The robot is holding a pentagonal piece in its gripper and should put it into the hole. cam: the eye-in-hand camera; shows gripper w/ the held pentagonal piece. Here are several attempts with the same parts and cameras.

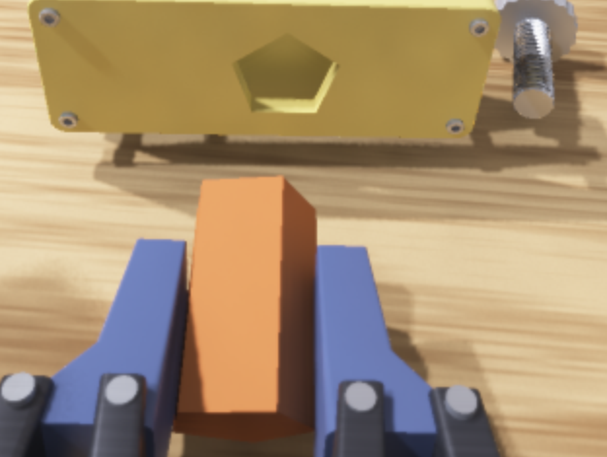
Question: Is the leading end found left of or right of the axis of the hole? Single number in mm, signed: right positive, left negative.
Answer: -7.5
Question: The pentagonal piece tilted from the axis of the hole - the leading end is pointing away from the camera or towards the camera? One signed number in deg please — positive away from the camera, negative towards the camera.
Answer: -14
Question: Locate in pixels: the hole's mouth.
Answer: [285, 78]
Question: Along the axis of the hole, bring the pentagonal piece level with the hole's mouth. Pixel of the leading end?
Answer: [256, 84]

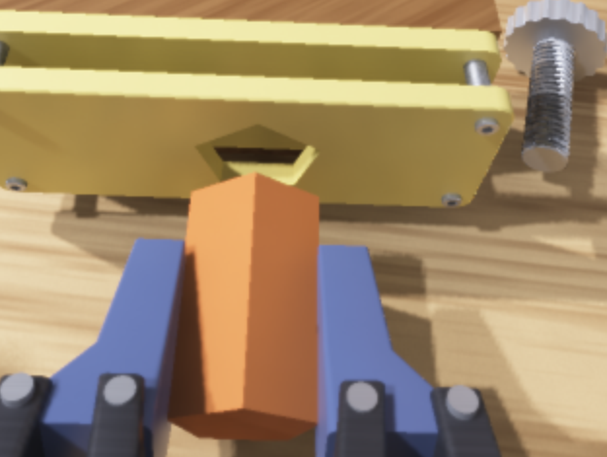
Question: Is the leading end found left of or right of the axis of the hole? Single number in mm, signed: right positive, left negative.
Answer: 0.0
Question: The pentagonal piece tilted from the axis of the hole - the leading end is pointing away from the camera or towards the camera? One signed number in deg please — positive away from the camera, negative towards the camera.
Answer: 0
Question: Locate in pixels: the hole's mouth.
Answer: [257, 158]
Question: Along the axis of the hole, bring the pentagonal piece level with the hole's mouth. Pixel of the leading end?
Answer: [257, 158]

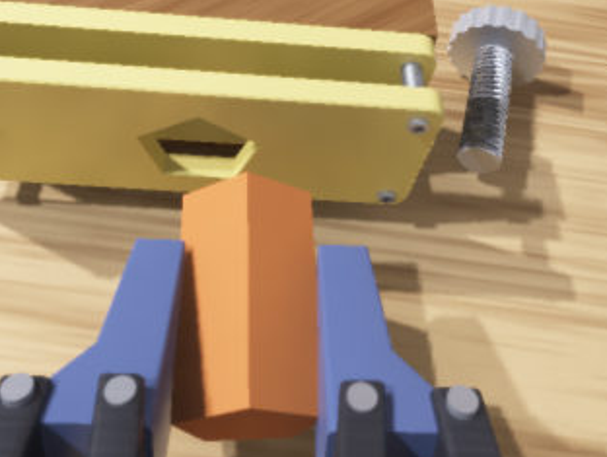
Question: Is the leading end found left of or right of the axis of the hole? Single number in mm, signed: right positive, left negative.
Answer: 11.8
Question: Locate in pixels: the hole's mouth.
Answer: [198, 151]
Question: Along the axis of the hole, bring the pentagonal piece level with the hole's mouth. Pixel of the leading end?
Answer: [250, 146]

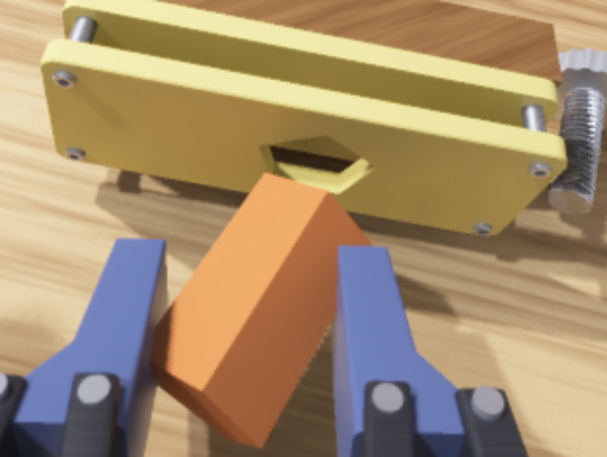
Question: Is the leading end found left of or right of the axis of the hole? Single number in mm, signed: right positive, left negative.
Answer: 1.1
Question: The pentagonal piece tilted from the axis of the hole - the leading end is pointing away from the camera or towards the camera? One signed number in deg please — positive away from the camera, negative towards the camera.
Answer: 1
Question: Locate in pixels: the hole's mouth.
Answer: [314, 165]
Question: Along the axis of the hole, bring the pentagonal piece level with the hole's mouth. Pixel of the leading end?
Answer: [320, 150]

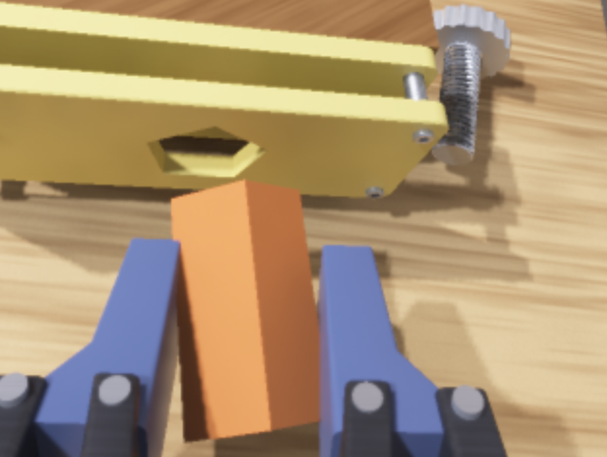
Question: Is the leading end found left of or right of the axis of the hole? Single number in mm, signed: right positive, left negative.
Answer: 6.2
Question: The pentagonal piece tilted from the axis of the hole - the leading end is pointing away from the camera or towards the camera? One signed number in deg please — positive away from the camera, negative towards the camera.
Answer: -6
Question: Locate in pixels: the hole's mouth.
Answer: [205, 155]
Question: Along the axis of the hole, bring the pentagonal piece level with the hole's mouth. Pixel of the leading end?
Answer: [233, 135]

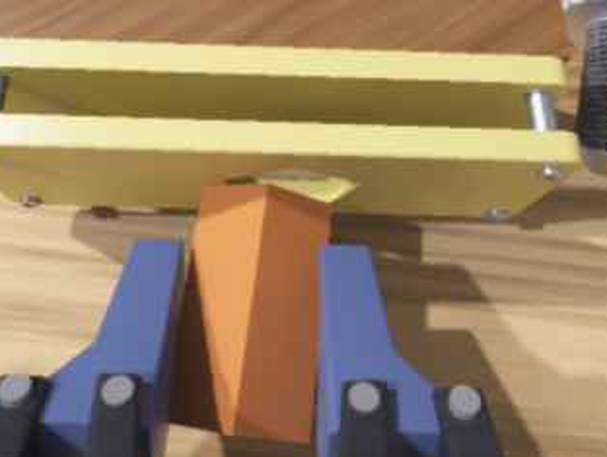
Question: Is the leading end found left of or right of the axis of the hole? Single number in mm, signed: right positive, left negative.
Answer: -4.8
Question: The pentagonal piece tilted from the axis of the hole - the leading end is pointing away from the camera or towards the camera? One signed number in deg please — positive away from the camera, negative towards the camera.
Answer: 0
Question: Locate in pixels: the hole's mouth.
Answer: [291, 188]
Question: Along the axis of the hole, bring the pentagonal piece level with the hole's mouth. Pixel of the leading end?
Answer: [267, 193]

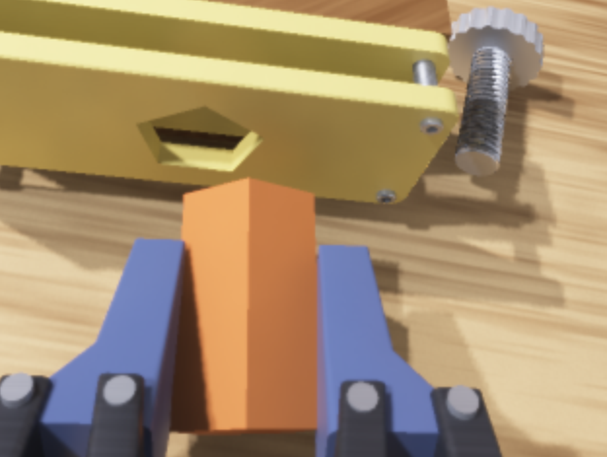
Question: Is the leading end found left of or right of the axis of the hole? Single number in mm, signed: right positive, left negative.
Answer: 11.9
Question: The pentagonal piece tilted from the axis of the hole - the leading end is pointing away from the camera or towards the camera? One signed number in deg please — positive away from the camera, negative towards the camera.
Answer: -8
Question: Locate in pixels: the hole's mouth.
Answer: [199, 141]
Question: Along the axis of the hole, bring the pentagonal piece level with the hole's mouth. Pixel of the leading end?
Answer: [252, 148]
